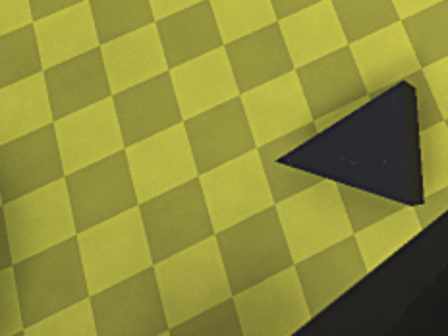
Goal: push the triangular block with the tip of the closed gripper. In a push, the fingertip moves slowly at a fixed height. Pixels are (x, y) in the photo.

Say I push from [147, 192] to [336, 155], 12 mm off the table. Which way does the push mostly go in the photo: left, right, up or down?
right

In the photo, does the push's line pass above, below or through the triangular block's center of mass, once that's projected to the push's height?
Through it

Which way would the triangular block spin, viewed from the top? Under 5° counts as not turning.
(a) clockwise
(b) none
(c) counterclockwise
b
